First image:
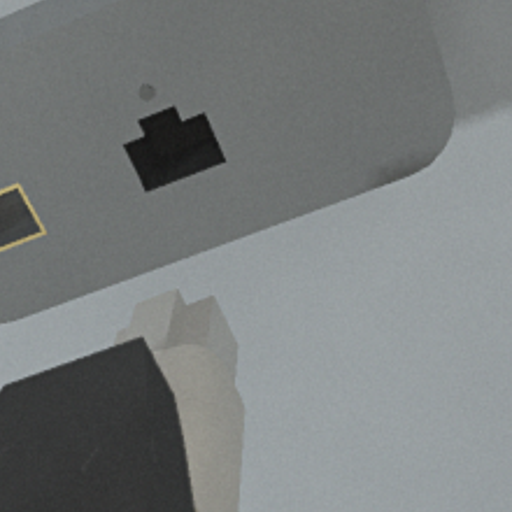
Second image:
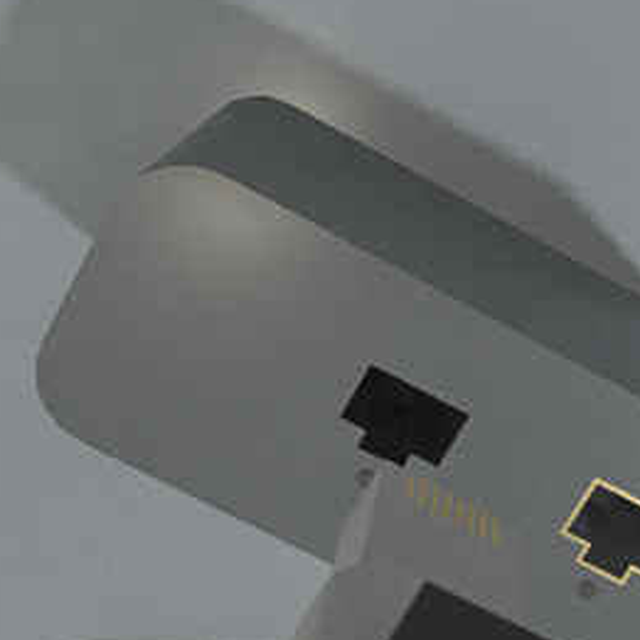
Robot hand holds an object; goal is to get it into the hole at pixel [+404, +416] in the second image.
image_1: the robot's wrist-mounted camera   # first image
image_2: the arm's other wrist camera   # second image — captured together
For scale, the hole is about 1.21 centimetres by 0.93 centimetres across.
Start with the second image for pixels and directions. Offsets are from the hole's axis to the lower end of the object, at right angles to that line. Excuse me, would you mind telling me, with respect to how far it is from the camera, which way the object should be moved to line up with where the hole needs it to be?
Farther from the camera
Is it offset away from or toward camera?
Toward
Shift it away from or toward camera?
Away
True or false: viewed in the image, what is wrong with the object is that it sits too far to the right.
True
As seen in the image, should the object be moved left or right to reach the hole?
Left
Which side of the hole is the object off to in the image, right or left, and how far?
Right, 3.5 mm
